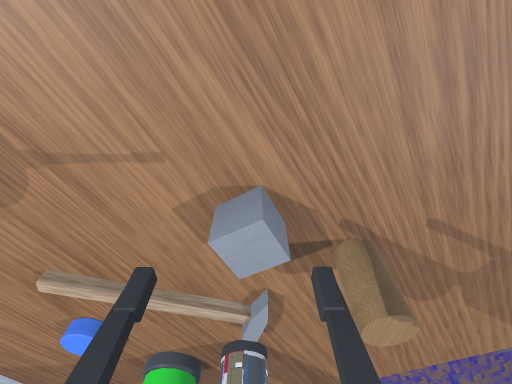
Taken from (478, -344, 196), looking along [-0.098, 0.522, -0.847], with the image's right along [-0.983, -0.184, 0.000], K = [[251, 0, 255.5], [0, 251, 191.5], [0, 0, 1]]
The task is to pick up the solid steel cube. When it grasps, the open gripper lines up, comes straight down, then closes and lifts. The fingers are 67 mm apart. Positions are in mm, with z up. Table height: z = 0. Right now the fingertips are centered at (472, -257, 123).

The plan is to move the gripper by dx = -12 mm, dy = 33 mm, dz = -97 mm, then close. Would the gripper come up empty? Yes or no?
Yes

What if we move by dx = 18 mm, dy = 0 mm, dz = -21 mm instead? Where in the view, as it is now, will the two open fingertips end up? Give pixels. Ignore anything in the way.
(133, 234) and (268, 233)

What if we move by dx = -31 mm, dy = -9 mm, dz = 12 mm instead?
(226, 293) and (400, 292)

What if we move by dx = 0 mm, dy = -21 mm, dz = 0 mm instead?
(153, 237) and (326, 236)

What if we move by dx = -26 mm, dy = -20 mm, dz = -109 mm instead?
(238, 145) and (325, 145)
